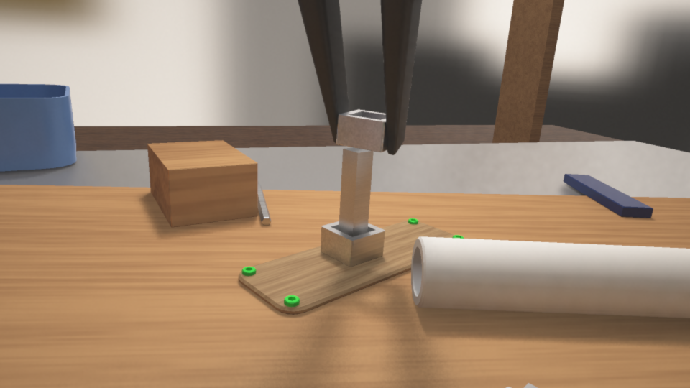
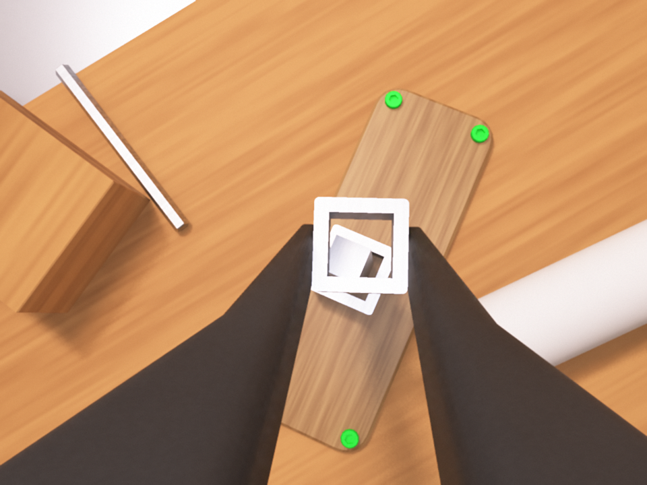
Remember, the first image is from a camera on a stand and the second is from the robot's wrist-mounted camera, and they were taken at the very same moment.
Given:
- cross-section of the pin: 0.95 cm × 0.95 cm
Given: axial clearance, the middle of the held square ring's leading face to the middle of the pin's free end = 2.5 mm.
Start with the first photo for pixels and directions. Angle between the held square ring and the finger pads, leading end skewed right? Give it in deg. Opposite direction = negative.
0.0

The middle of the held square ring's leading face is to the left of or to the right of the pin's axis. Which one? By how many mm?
right, 4.1 mm

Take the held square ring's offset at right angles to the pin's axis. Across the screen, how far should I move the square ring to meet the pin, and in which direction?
4.1 mm to the left

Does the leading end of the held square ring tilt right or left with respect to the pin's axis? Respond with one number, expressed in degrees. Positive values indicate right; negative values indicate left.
-1.6

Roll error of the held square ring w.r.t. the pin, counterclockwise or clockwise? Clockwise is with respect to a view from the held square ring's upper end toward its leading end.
counterclockwise

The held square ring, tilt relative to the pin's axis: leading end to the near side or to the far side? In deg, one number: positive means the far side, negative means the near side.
1.5
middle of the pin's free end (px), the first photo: (358, 149)
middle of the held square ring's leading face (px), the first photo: (368, 144)
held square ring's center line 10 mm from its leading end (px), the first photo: (370, 121)
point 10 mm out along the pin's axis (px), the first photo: (359, 126)
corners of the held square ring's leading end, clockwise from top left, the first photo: (335, 144), (356, 136), (399, 144), (381, 152)
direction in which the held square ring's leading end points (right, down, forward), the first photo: [-0.08, 0.94, 0.32]
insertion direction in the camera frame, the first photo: [-0.05, 0.95, 0.30]
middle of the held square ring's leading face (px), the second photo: (360, 249)
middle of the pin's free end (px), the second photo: (346, 258)
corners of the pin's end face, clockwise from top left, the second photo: (336, 234), (371, 248), (355, 283), (321, 268)
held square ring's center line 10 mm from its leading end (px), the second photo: (360, 245)
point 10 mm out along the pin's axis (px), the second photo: (343, 255)
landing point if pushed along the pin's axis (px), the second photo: (360, 250)
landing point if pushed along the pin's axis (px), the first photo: (367, 150)

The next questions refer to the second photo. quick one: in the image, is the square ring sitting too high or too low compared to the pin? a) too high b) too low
a

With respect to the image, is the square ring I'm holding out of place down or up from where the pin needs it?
up
